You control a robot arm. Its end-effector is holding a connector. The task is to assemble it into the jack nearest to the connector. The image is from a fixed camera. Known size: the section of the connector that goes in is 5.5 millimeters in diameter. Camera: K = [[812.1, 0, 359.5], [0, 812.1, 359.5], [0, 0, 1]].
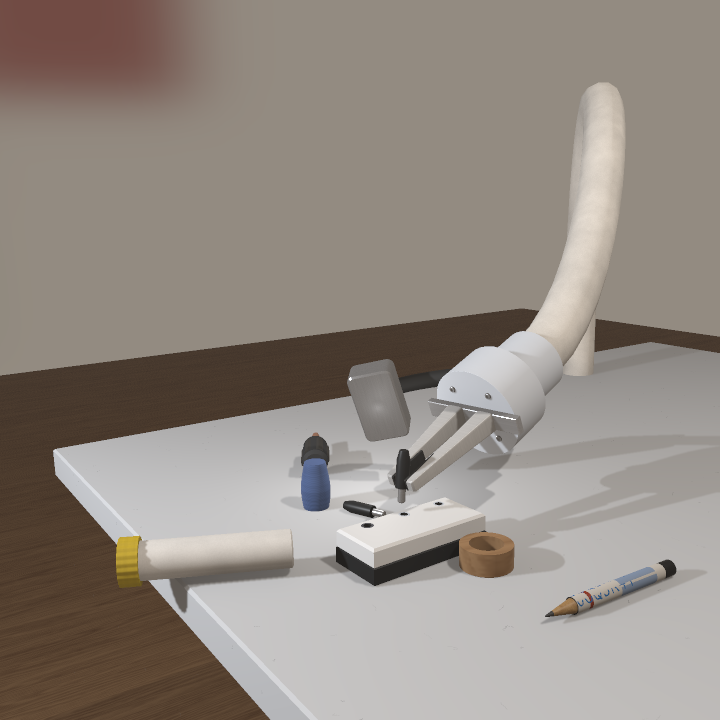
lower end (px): (401, 502)
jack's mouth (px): (404, 514)
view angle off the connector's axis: 72°
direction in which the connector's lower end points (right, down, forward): [-0.04, 0.99, 0.14]
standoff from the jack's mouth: 8 mm
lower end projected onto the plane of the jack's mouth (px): (401, 513)
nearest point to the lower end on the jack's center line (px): (404, 503)

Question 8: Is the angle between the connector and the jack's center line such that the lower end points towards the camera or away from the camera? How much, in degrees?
towards, 4°

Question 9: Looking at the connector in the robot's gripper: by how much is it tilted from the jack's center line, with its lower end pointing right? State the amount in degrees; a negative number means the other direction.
-4

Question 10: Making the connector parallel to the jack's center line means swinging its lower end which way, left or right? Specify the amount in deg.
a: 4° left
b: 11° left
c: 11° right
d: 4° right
d

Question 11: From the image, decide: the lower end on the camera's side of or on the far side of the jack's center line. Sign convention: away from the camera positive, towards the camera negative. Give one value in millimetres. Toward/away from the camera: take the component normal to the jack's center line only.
2
